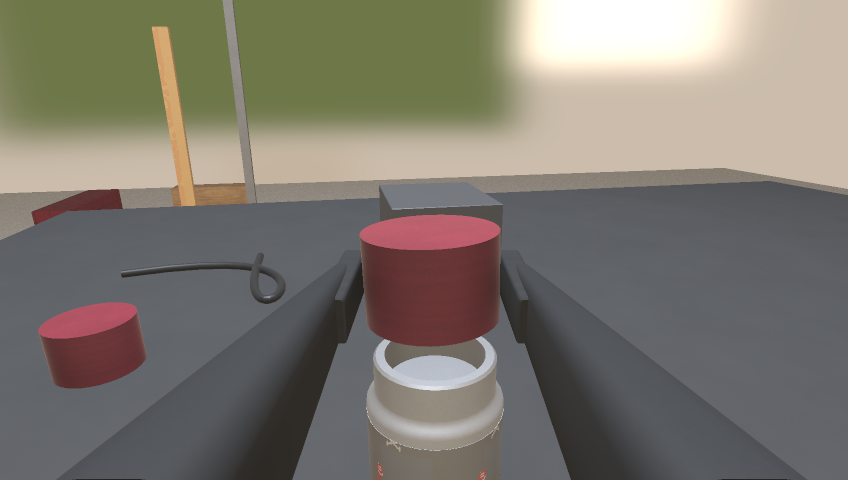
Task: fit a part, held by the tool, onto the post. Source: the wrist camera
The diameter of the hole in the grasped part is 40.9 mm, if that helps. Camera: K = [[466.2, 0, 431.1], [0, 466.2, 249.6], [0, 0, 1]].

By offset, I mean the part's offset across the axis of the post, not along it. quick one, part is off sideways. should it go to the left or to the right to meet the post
to the right
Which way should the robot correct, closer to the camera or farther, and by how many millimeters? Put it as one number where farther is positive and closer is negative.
-6 mm
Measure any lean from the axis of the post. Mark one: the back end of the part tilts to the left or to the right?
left
